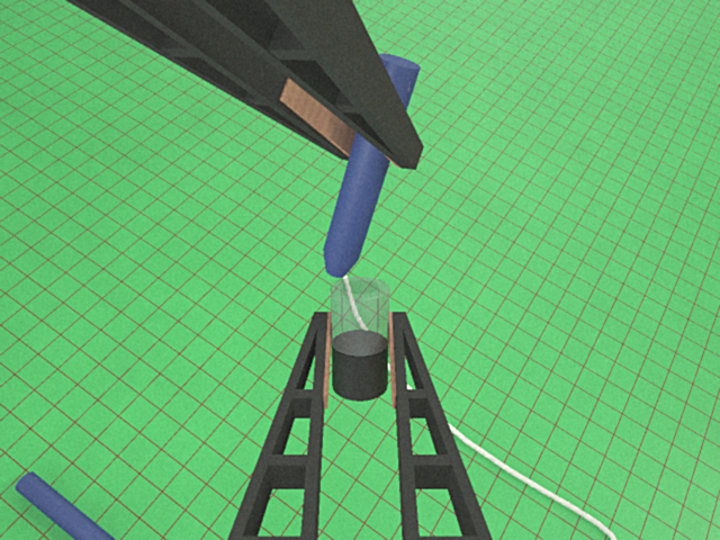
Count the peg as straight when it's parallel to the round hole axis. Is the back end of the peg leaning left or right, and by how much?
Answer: Right, 15°
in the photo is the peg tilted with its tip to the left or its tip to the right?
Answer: left
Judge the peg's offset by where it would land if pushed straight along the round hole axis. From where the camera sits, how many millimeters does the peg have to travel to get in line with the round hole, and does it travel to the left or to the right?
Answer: 6.0 mm, to the right
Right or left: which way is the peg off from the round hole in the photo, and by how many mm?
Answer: Left, 6.0 mm
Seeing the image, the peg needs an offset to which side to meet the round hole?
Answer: The right
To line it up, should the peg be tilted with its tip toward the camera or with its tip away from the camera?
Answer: Tilt it 11° with its tip toward the camera.
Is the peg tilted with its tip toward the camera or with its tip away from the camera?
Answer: It's tilted 11° with its tip away from the camera.
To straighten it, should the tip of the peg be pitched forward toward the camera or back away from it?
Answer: The tip should be pitched forward toward the camera.
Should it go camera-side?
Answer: No.
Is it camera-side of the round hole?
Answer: Yes.
